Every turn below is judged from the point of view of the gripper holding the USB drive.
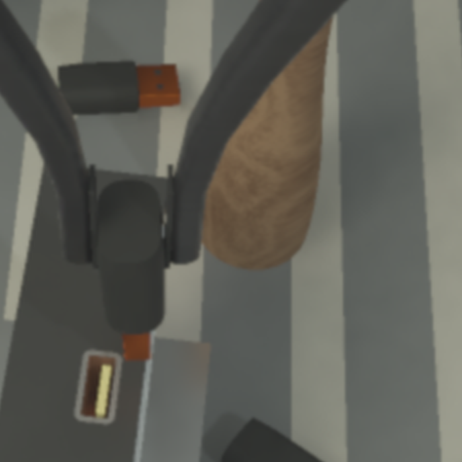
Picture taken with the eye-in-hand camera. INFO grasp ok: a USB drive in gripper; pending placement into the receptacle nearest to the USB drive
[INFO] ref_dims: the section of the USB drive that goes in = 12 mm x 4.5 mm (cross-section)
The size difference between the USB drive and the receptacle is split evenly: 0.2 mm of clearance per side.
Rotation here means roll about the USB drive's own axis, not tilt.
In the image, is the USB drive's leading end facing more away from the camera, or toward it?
away
